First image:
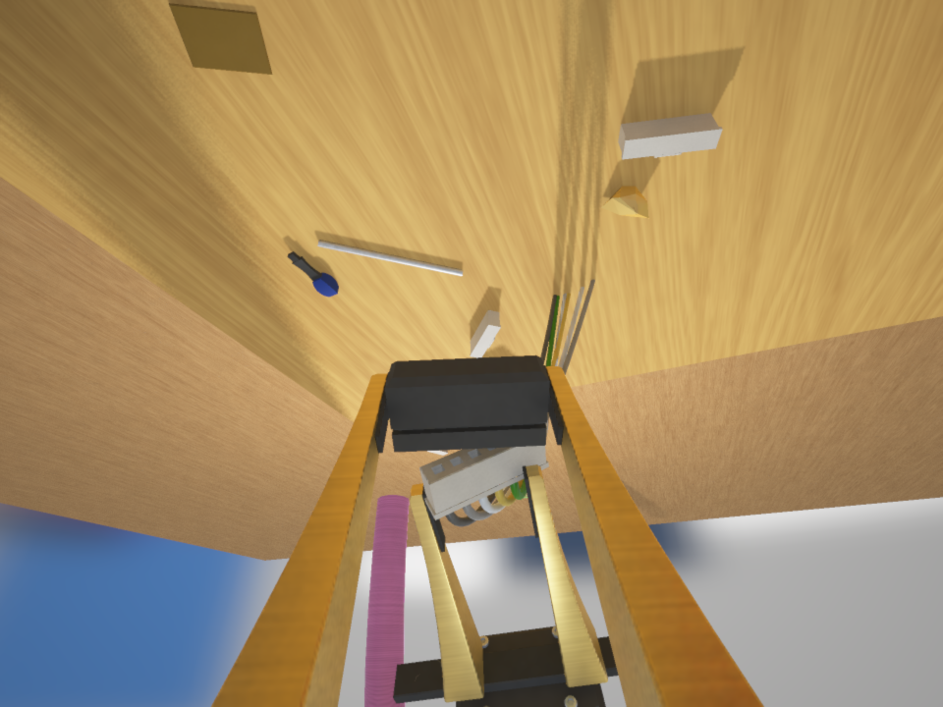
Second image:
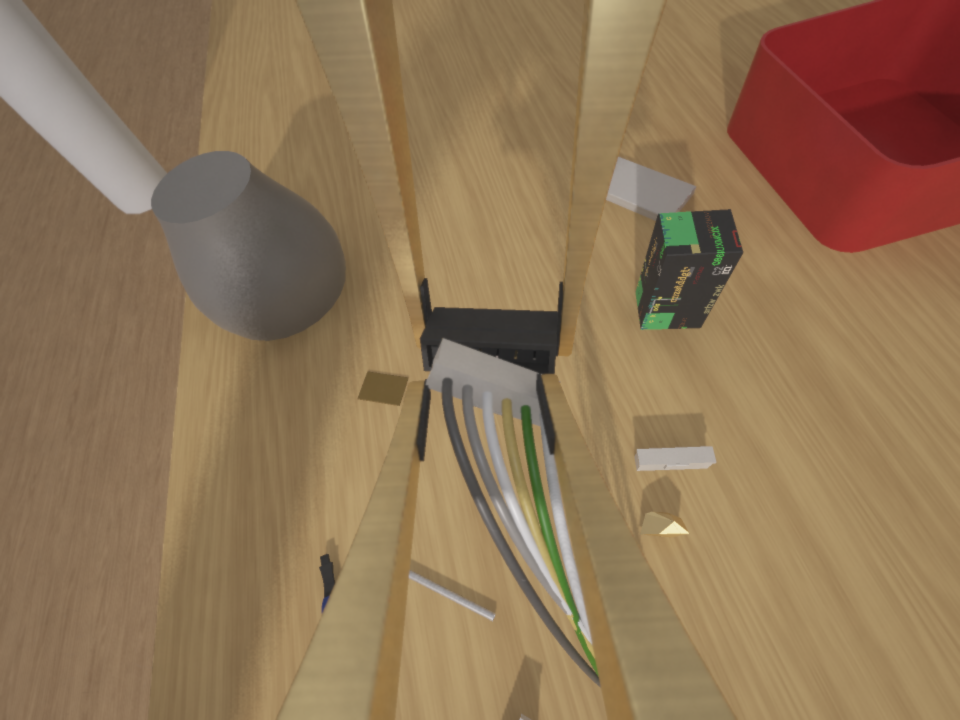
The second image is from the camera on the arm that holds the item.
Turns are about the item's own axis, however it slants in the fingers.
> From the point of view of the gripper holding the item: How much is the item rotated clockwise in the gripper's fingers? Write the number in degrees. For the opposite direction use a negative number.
24.8
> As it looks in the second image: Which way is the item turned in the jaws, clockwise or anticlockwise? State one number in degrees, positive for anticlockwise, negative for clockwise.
-24.8
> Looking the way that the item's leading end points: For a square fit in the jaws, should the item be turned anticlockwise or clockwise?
Anticlockwise
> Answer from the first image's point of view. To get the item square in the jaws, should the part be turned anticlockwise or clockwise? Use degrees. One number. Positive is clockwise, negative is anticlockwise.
24.8
